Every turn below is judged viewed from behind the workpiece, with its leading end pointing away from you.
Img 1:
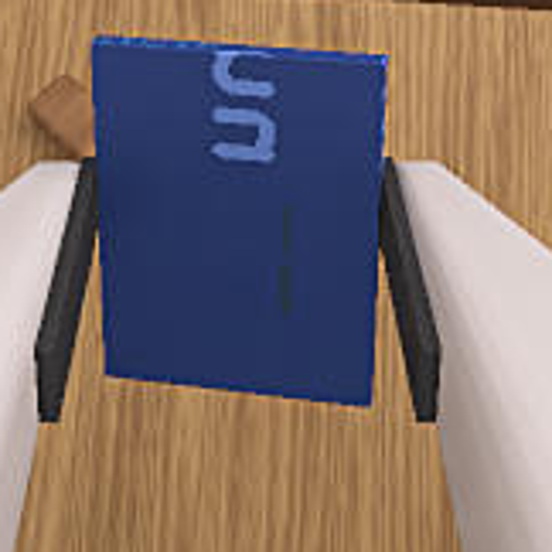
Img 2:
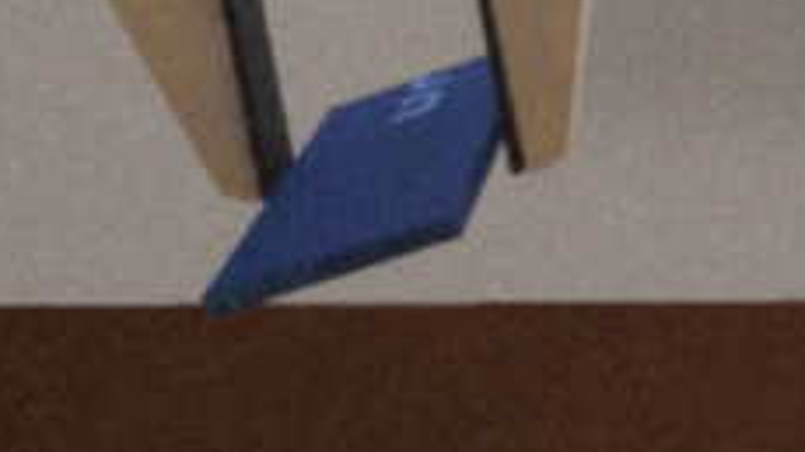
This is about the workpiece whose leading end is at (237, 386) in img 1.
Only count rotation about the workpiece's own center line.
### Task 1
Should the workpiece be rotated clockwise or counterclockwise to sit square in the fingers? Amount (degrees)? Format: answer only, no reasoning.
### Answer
Counterclockwise, 12°
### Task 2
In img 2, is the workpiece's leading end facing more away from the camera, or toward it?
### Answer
Toward
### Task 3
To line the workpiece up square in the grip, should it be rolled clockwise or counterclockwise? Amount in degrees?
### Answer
Counterclockwise, 12°
